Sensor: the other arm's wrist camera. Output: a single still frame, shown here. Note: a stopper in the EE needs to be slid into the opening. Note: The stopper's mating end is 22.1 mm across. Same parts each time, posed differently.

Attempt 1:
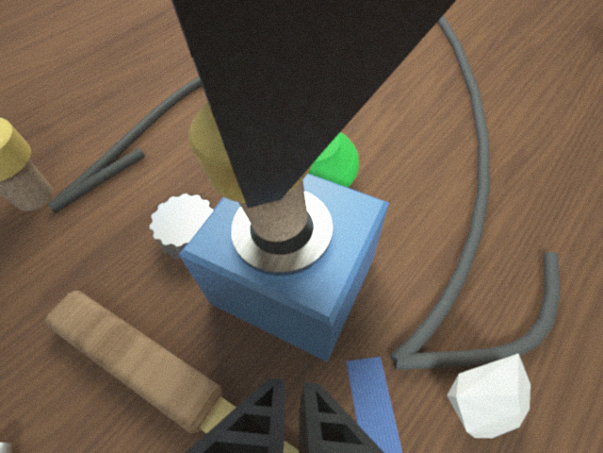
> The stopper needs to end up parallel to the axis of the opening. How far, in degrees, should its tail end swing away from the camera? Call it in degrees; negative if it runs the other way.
-1

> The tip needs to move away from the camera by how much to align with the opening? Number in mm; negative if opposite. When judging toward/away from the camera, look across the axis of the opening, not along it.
-2.5

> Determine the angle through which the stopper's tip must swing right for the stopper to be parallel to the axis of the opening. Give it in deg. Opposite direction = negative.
-7

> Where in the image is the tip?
(279, 216)

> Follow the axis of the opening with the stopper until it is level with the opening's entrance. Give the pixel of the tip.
(280, 221)

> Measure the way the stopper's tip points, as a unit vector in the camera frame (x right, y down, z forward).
[0.15, 0.54, 0.83]

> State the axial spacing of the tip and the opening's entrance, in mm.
2.6

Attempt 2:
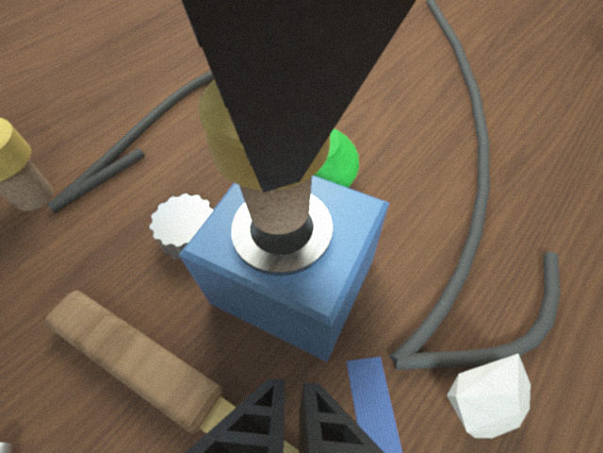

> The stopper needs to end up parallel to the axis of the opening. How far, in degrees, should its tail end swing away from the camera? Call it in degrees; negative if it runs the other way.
0

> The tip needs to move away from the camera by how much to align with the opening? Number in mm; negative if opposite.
0.0

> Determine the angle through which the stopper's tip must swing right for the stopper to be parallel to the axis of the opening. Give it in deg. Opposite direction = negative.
0

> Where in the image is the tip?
(279, 208)

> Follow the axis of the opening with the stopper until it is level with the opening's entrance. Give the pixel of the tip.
(281, 226)

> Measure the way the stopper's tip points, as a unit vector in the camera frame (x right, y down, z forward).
[0.02, 0.54, 0.84]

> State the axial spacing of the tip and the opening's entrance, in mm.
10.8

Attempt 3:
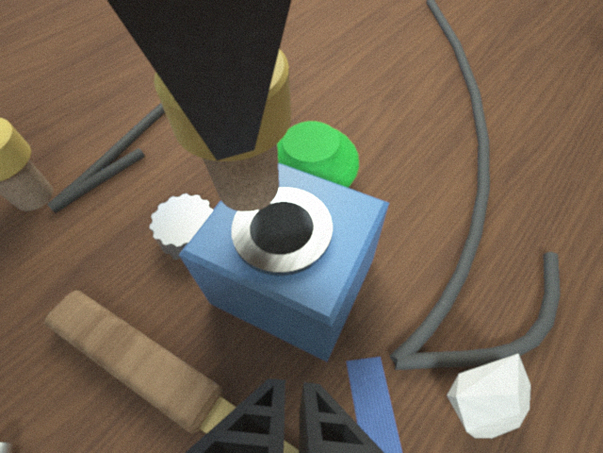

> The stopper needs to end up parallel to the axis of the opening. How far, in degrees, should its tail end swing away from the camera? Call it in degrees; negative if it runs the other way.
0

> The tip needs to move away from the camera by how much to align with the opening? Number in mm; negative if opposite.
-7.6

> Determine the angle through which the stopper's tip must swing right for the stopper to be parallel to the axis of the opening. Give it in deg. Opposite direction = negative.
0

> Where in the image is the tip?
(248, 187)

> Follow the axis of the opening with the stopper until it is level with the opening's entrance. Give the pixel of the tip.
(254, 213)

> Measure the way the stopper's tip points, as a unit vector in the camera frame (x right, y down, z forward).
[0.02, 0.54, 0.84]

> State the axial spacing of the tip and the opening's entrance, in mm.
14.9

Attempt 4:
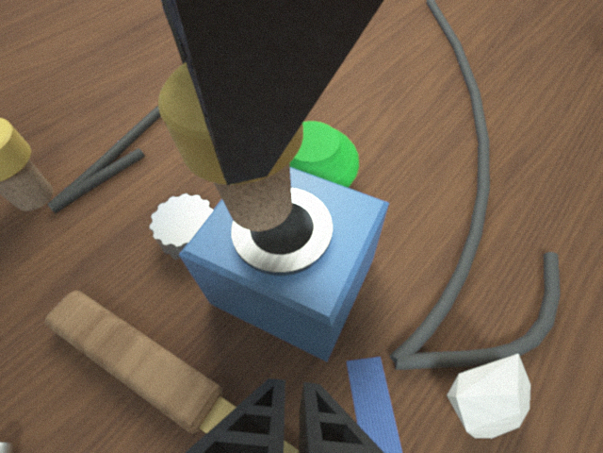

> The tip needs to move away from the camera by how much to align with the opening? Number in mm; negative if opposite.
0.8

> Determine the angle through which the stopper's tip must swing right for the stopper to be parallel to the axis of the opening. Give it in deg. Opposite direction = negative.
-3

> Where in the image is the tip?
(260, 204)

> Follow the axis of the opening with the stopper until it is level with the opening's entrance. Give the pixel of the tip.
(266, 231)

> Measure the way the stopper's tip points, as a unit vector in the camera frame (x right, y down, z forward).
[0.07, 0.53, 0.85]

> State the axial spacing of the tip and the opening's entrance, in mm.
15.6

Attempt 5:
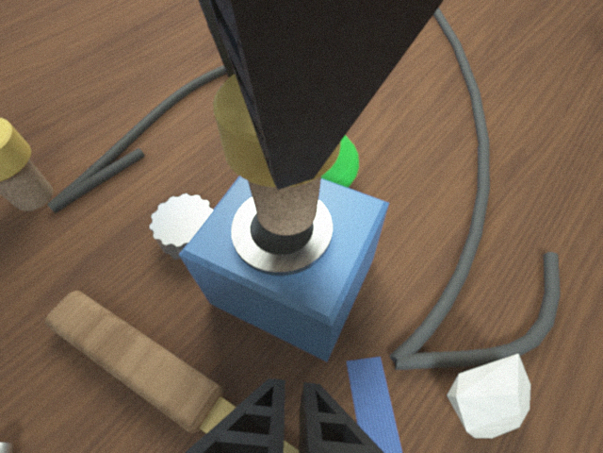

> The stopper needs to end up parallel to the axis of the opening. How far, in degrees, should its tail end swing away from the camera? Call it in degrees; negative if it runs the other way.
-2

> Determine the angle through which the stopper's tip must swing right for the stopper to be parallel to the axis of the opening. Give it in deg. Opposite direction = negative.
1

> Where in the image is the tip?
(286, 209)

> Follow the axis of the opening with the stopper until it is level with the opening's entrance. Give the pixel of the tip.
(288, 226)

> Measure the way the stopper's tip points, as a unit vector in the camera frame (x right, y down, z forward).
[0.01, 0.57, 0.82]

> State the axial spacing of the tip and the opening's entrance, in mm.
9.9

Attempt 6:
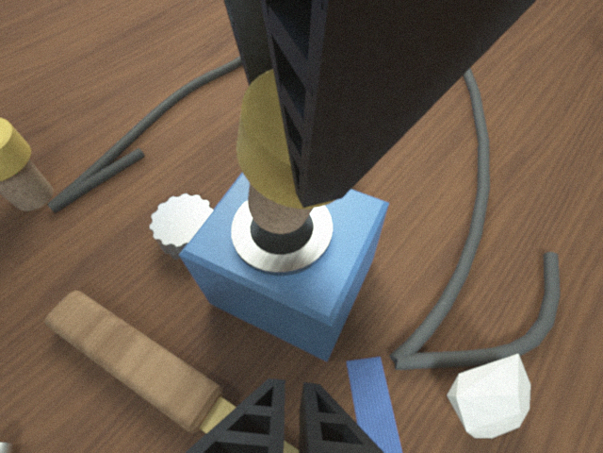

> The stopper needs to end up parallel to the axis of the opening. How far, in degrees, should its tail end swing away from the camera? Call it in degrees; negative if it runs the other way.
11

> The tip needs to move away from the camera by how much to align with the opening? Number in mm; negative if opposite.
0.0

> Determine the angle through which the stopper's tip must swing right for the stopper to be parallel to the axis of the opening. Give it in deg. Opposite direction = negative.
13

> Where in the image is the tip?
(278, 204)

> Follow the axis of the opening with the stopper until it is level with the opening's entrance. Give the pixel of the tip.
(281, 226)

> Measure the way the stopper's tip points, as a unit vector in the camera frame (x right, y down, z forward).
[-0.23, 0.38, 0.89]

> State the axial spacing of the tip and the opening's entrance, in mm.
12.8

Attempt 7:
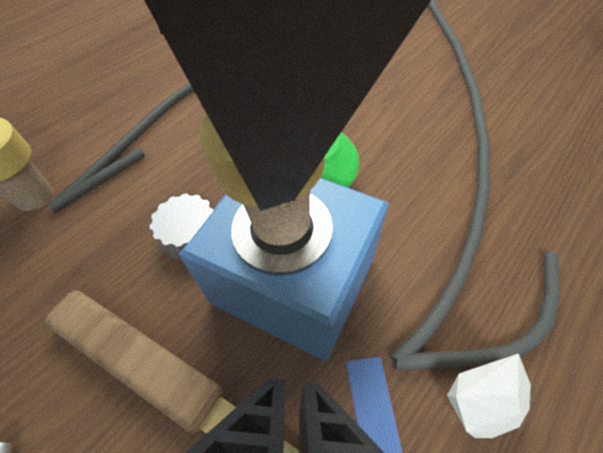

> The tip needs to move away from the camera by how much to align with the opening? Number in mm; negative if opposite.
0.1

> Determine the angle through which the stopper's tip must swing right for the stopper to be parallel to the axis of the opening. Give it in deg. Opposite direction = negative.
-3

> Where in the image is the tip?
(281, 219)

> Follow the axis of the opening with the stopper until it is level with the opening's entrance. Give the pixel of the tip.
(282, 226)

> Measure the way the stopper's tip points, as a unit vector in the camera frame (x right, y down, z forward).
[0.07, 0.53, 0.84]

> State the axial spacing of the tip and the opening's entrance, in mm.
4.3

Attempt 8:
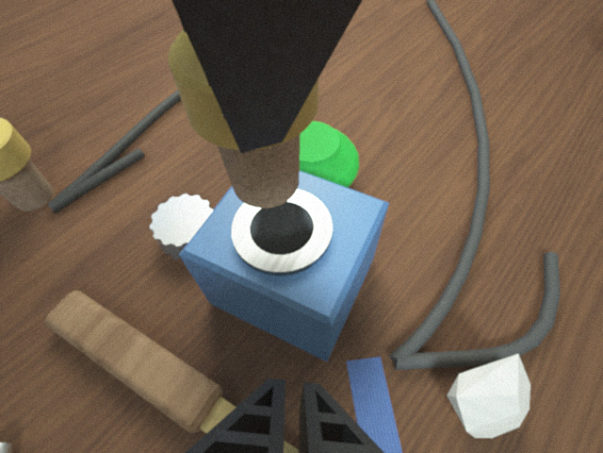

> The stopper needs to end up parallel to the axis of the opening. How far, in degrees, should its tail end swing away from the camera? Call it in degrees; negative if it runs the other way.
0

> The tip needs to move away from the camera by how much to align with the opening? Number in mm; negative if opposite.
-1.7

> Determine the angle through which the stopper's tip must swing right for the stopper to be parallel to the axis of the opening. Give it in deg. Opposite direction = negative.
0

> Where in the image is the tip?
(266, 181)

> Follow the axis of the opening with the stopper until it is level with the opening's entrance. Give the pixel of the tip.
(273, 224)

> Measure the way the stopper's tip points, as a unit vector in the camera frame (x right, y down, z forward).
[0.02, 0.54, 0.84]

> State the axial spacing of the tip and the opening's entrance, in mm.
22.9
